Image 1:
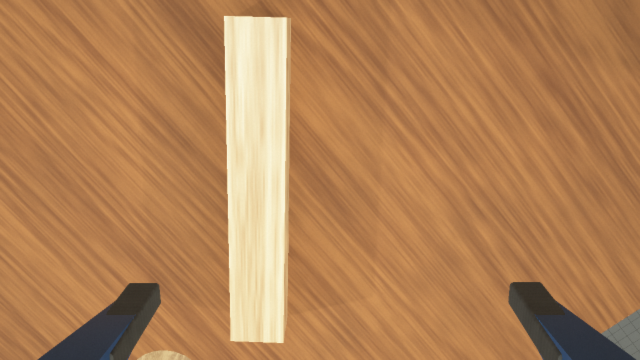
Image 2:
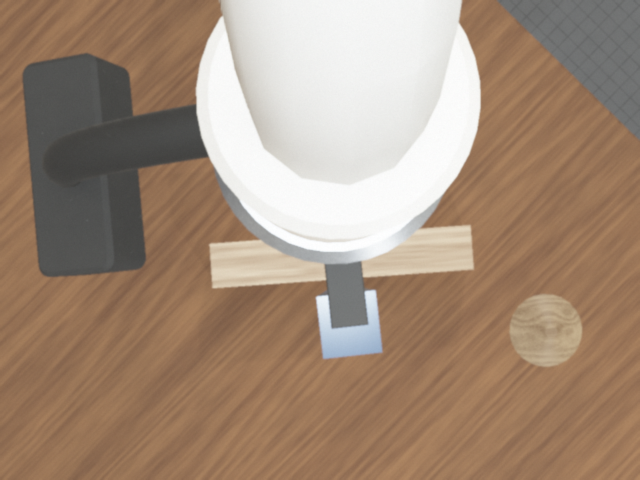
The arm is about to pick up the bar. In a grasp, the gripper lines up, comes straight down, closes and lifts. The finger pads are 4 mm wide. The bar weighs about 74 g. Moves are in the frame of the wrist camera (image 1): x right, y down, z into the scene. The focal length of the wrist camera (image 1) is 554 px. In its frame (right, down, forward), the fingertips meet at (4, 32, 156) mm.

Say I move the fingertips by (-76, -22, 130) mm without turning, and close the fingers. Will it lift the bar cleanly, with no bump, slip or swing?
No
